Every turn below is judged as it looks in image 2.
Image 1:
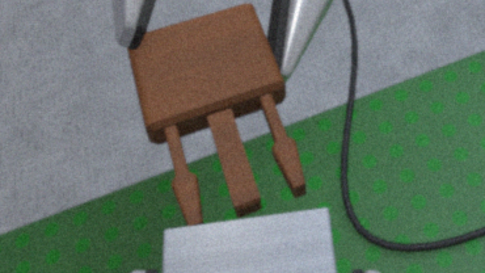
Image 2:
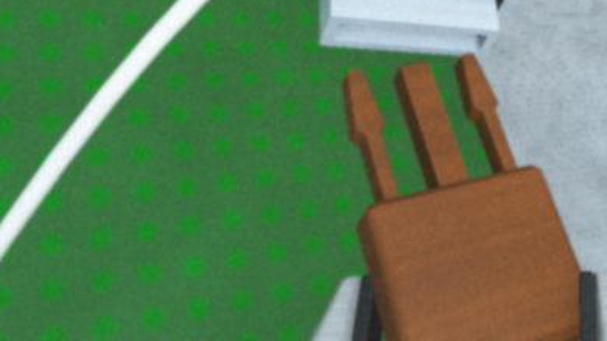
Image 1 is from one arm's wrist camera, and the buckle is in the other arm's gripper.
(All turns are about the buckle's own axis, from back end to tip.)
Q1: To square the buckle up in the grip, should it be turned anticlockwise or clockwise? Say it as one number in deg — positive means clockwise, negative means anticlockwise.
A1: -27.3
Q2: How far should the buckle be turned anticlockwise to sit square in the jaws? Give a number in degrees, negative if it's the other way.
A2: 27.3
